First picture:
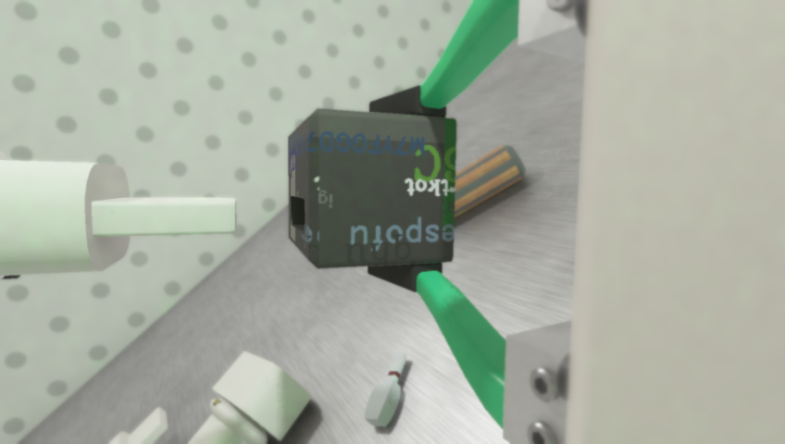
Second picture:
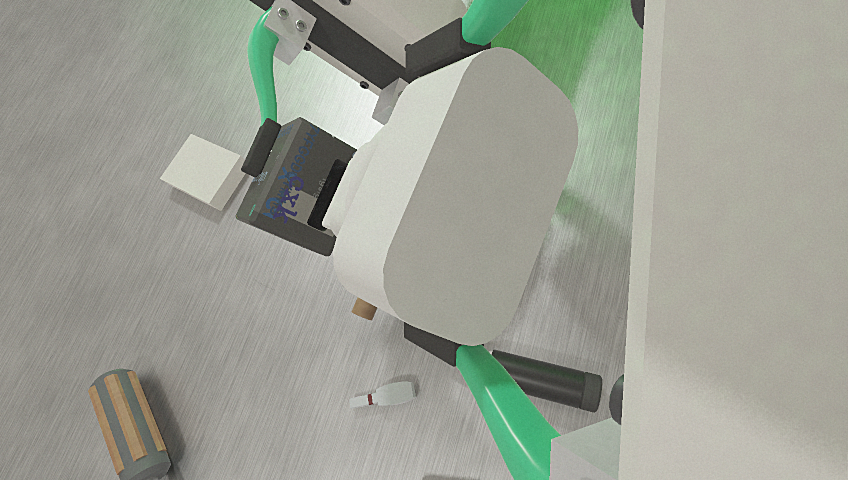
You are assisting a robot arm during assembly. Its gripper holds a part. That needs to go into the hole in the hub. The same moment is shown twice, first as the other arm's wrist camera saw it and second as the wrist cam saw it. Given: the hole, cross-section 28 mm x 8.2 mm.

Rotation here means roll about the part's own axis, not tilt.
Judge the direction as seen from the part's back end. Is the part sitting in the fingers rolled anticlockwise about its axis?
No
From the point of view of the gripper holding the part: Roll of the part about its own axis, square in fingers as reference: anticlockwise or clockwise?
Clockwise
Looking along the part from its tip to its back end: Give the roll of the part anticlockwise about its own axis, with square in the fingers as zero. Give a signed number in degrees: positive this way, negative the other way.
26
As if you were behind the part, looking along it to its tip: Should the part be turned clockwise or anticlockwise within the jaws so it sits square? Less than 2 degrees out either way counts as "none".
Anticlockwise
